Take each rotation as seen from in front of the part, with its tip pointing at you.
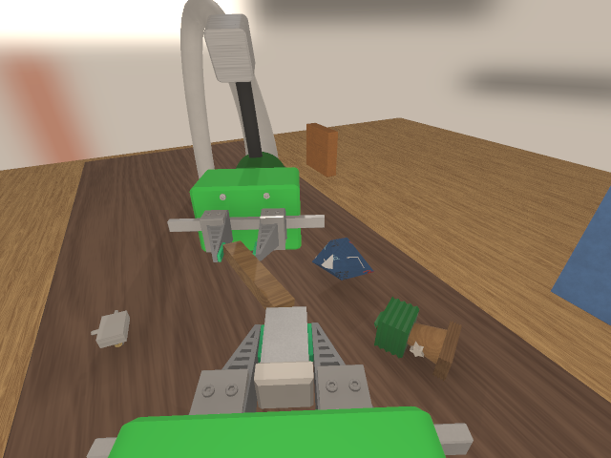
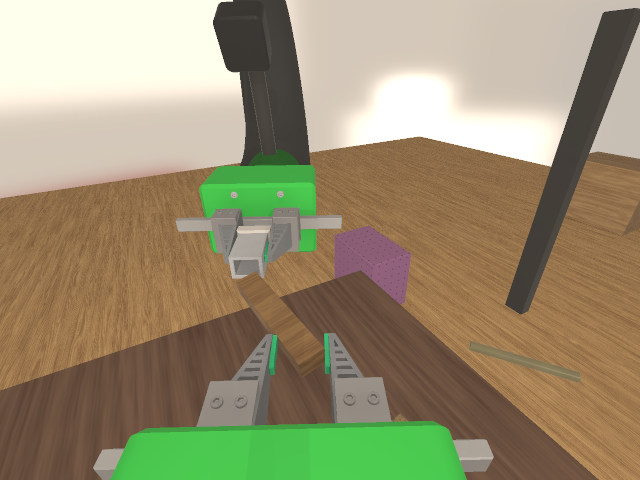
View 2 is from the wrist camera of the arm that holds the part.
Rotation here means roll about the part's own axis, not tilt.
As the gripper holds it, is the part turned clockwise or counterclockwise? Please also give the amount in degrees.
clockwise, 8°

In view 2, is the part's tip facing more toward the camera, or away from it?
away
